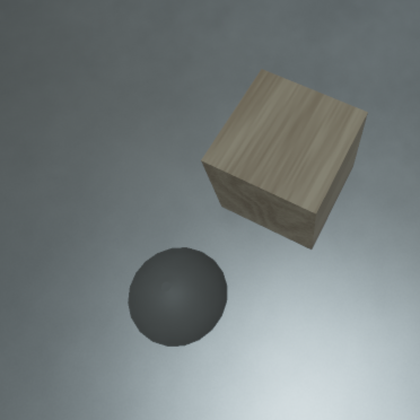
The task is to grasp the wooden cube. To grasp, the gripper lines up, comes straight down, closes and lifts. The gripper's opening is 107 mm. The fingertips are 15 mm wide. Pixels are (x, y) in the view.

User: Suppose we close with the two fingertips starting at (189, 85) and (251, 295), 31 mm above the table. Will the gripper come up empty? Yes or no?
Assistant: Yes
